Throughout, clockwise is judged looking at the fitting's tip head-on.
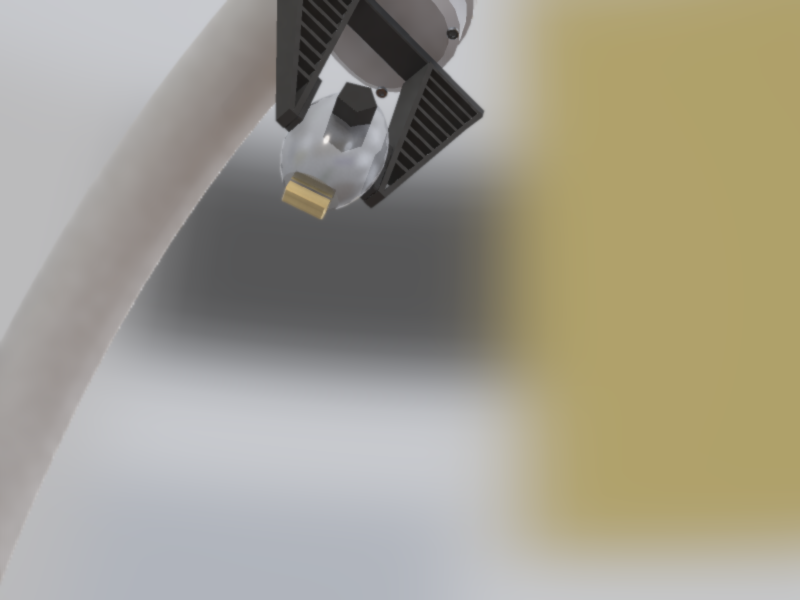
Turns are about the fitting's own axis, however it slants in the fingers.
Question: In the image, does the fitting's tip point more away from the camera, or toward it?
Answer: Toward
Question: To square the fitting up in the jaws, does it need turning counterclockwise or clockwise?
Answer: Clockwise
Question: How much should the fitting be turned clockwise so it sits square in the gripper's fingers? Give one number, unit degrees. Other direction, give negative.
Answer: +24.7
